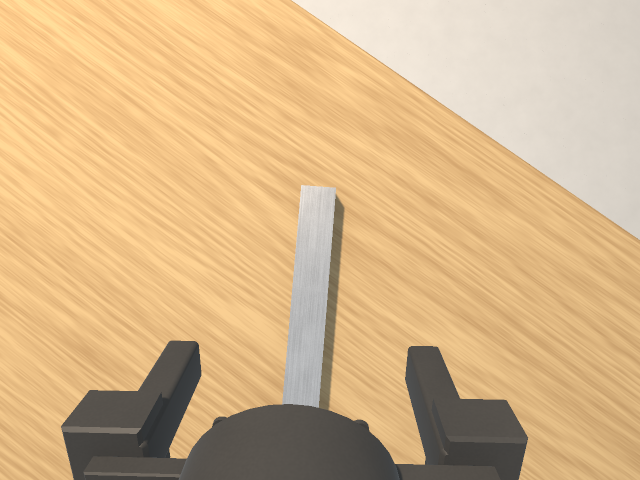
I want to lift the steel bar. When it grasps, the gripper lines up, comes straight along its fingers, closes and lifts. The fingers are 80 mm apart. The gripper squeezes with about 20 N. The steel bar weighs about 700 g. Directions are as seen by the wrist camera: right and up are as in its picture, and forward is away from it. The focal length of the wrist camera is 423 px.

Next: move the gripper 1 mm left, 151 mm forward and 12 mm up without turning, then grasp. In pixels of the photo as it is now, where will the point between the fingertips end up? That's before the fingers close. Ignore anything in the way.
(310, 287)

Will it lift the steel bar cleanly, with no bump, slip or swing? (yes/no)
yes

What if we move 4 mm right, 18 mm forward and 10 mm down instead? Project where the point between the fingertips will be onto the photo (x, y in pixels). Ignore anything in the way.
(314, 372)

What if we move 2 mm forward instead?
(303, 358)

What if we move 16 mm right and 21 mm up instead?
(343, 306)
